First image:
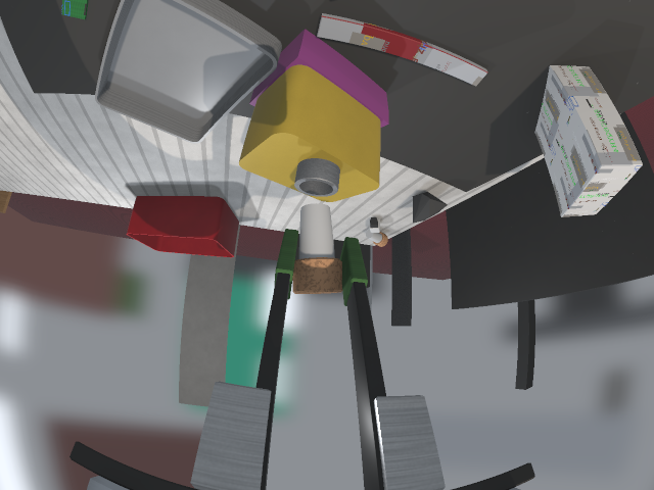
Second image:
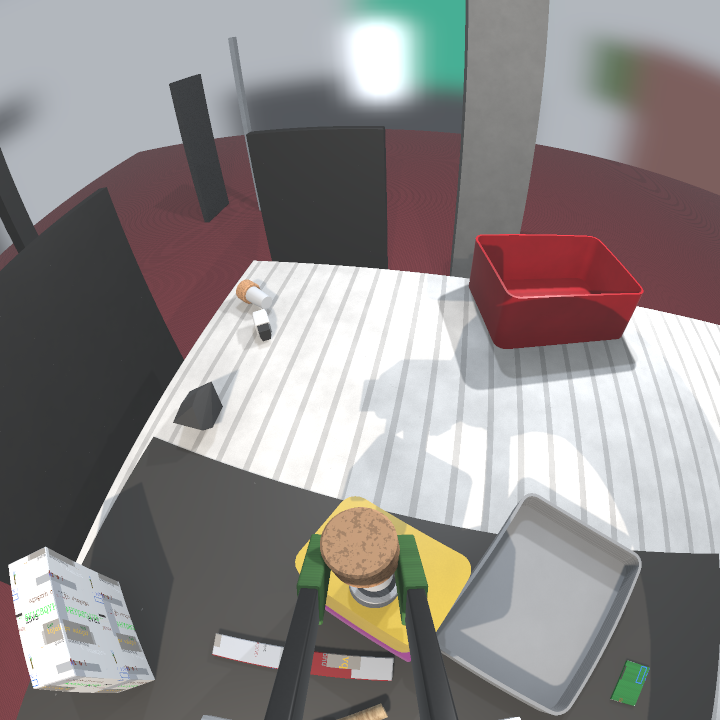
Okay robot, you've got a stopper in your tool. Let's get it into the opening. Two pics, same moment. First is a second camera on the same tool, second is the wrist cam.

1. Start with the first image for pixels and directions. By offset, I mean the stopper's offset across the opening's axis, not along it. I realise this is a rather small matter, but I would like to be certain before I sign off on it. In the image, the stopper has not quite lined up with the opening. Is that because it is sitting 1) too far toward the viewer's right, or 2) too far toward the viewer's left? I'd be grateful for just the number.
1
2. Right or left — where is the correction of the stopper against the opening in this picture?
Left
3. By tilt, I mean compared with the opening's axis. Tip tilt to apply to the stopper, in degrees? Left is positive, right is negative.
-8.5°
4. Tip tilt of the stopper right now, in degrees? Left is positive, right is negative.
+8.5°
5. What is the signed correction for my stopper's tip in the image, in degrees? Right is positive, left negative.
8.5°
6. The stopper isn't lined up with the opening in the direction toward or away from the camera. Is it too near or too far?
Too near
